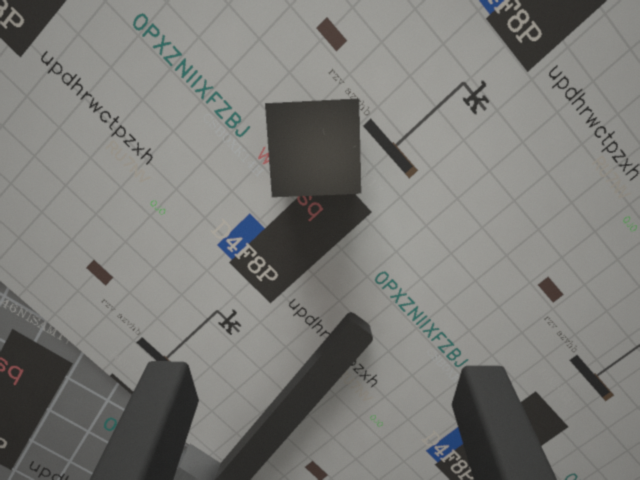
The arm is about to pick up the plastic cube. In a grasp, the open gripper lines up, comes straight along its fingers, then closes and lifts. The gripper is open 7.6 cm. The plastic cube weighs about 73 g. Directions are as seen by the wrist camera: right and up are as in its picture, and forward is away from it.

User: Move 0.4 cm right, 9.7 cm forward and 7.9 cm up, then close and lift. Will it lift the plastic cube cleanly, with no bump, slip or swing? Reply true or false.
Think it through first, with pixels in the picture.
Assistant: Open fingertips: (260, 172) and (399, 173)
Their height above the table: 1.6 cm
Way in: clear.
The fingers overlap it by 2.9 cm from their tips.
Width at the pads: 4.4 cm
Once gripped, the pads press on it head-on.
Weight: about 73 g
Center of mass: (315, 150)
The pads can hold that.
Answer: true
